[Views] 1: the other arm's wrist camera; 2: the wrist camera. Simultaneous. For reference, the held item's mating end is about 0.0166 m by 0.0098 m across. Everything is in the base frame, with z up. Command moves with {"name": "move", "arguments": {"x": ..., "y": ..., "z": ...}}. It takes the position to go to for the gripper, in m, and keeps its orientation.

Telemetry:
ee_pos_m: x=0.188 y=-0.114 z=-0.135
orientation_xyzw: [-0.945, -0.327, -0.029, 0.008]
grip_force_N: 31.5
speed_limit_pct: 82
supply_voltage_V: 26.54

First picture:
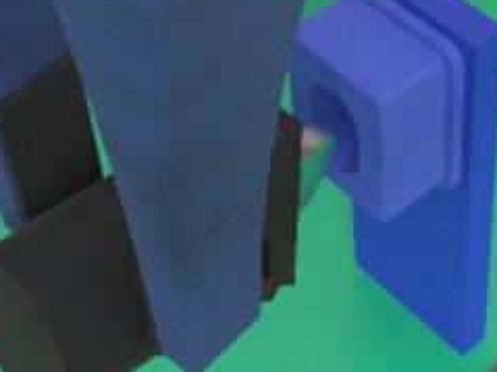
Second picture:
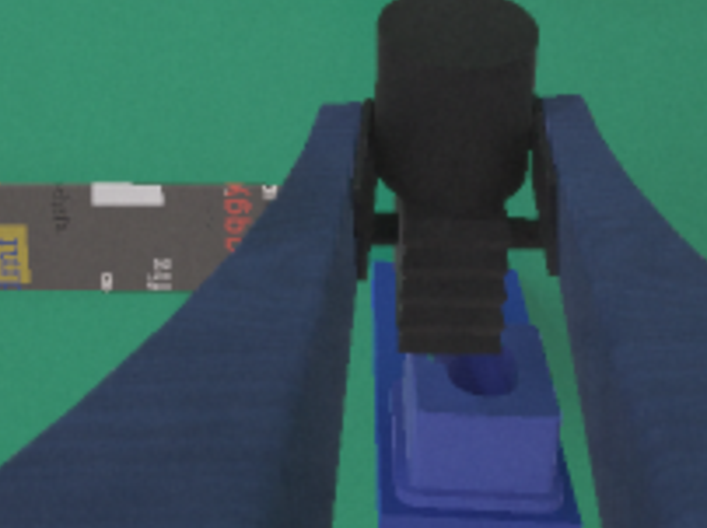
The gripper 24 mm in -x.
{"name": "move", "arguments": {"x": 0.164, "y": -0.114, "z": -0.135}}
